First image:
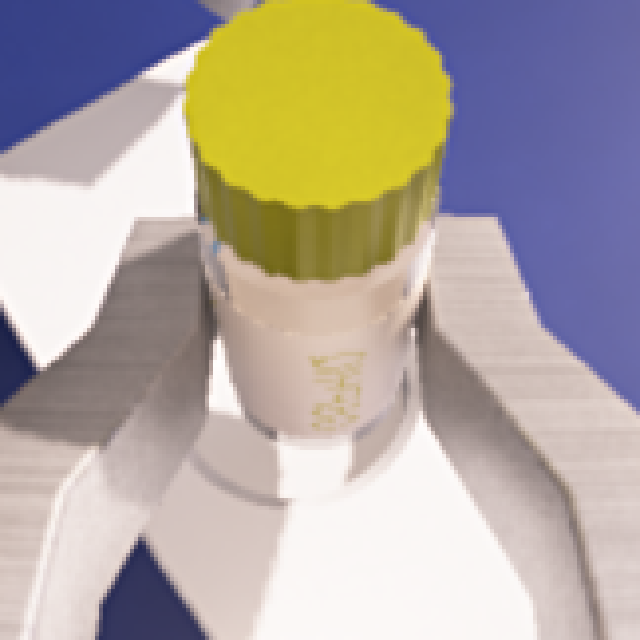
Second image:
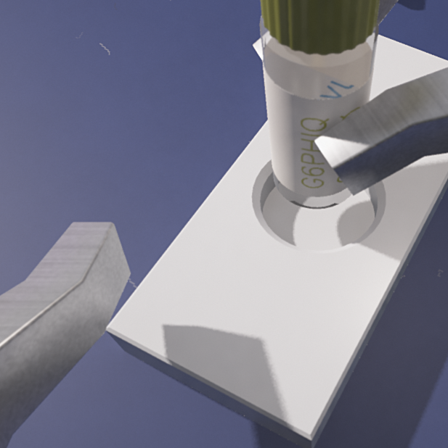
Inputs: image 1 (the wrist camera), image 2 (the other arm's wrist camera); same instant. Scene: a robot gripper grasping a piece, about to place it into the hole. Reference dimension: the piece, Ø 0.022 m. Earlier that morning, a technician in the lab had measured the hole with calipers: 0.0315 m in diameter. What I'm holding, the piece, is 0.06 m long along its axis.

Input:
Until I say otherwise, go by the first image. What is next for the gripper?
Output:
It's lined up and straight, so push it straight in.
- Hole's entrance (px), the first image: [291, 378]
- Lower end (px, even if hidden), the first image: [315, 374]
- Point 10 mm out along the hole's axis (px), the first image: [290, 350]
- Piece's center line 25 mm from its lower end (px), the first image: [315, 289]
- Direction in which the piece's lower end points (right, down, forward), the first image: [0.00, 0.41, 0.91]
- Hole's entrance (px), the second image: [319, 195]
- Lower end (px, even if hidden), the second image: [315, 178]
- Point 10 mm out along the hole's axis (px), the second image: [319, 171]
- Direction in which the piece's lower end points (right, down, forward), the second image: [-0.05, 0.46, 0.89]
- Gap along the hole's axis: 3.2 mm
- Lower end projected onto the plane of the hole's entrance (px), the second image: [315, 186]
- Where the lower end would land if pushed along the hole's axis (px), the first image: [314, 382]
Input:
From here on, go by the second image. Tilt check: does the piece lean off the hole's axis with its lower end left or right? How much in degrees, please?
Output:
0°
